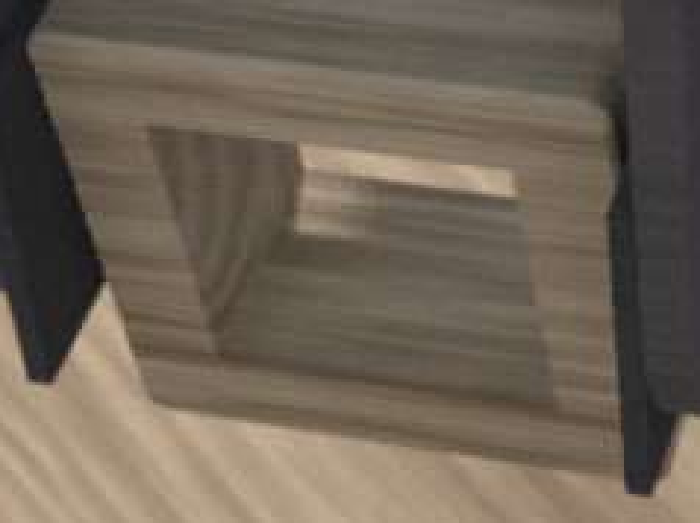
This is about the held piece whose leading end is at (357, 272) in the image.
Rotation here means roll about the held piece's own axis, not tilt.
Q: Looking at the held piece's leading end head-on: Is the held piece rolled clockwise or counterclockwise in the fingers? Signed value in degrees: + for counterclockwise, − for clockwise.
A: 3
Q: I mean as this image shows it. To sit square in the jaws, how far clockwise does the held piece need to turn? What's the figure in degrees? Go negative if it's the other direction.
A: 3
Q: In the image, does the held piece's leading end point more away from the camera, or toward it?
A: Toward
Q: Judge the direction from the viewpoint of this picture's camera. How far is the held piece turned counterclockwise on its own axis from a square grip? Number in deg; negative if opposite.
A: 3
